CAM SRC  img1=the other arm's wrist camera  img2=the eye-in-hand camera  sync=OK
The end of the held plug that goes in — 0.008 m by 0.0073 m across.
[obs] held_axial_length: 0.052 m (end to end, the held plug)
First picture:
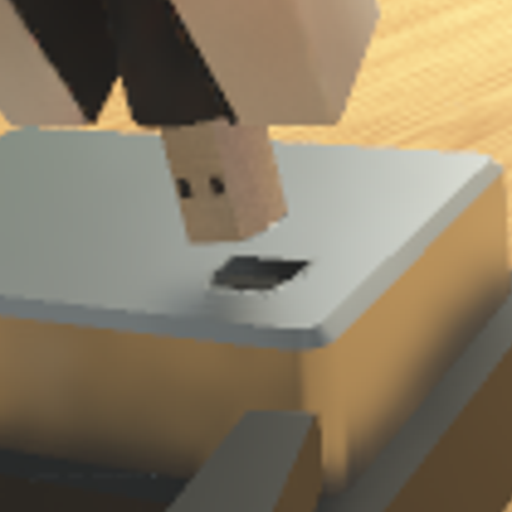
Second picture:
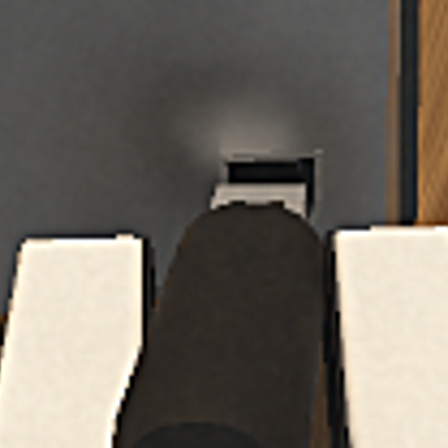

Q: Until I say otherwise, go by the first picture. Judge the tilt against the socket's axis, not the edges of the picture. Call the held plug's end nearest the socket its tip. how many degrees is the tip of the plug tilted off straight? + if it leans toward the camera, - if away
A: +5°
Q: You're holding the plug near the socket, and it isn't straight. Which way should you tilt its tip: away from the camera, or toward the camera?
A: away
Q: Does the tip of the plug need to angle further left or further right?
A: Further left
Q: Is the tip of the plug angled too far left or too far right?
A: Too far right
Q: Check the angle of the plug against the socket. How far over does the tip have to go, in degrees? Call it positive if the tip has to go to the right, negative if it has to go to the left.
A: -7°
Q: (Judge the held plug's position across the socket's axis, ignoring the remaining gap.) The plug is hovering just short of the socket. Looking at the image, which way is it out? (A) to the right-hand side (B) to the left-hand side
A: B
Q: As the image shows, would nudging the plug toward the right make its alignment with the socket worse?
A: No
